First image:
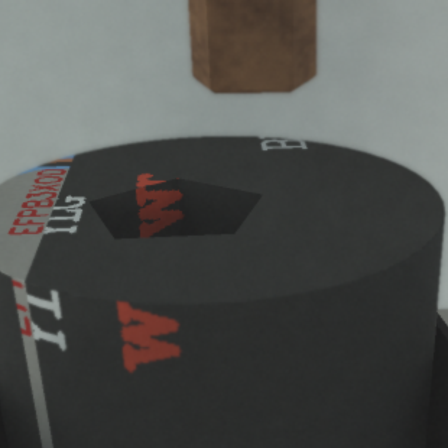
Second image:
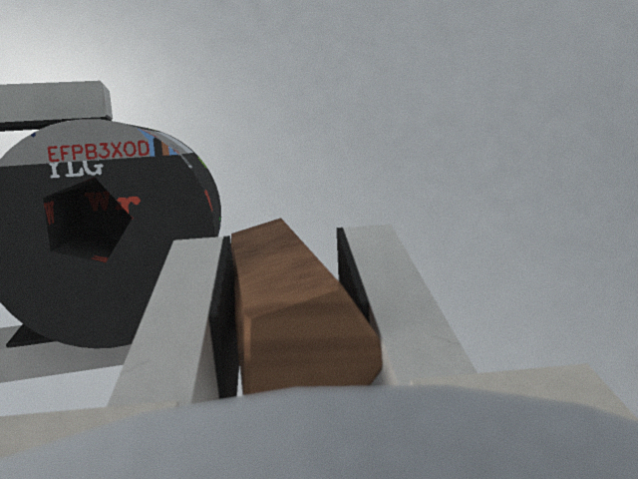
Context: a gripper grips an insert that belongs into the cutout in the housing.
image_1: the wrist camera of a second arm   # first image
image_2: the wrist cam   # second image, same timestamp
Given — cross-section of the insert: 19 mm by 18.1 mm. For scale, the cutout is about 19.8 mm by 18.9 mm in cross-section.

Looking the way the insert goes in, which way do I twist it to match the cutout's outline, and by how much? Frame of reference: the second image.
Counterclockwise, 5°
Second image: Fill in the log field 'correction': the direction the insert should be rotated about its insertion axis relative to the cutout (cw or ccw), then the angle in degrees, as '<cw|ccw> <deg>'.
ccw 5
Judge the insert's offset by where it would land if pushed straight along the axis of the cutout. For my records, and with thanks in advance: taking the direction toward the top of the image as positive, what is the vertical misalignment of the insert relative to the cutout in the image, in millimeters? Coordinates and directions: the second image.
-8.6 mm
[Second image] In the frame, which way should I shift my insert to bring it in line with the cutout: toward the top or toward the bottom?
top
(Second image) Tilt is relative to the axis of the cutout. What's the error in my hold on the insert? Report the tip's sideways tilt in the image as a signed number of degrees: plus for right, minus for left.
-2°
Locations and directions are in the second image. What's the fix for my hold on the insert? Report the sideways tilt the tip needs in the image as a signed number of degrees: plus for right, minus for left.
2°
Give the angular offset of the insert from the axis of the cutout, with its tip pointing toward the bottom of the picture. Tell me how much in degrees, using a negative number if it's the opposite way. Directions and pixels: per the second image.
0
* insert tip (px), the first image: [254, 83]
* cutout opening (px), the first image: [176, 207]
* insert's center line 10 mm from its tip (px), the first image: [252, 12]
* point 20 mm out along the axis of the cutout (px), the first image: [162, 17]
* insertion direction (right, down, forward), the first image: [0.01, 0.87, 0.49]
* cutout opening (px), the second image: [85, 221]
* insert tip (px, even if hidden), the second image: [266, 258]
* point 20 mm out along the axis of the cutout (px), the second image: [59, 234]
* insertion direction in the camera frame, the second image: [-0.13, -0.15, 0.98]
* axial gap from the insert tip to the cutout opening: 4.4 mm
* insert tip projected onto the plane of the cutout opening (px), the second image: [266, 254]
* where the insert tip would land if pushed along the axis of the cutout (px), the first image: [254, 113]
